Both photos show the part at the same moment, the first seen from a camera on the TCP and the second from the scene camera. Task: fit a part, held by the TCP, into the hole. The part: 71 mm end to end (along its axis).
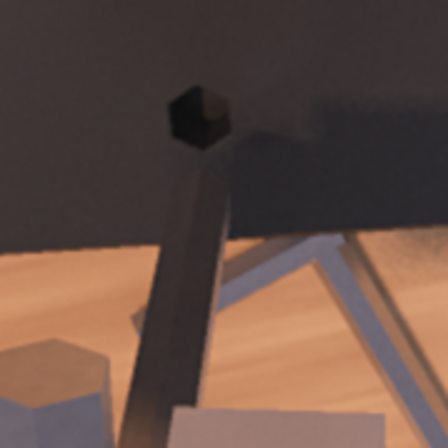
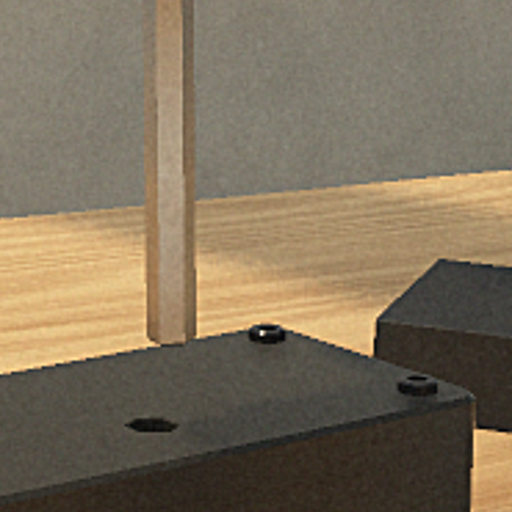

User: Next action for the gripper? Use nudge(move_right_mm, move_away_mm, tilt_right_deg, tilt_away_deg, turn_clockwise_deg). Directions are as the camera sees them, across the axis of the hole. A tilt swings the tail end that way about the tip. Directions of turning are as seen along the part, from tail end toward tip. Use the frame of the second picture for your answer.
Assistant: nudge(-1.8, 2.0, 1, 3, -5)
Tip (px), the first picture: (202, 197)
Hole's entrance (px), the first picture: (199, 119)
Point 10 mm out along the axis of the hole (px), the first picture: (194, 165)
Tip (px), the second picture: (171, 339)
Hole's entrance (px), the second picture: (152, 425)
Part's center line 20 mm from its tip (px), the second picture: (169, 151)
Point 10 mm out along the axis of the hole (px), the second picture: (153, 332)
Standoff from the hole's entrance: 10 mm
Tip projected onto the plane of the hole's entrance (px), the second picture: (170, 430)
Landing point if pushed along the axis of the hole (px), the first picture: (206, 150)

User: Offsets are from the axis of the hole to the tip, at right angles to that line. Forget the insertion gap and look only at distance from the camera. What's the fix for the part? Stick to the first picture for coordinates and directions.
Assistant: Move it toward the camera.

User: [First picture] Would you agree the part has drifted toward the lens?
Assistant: No
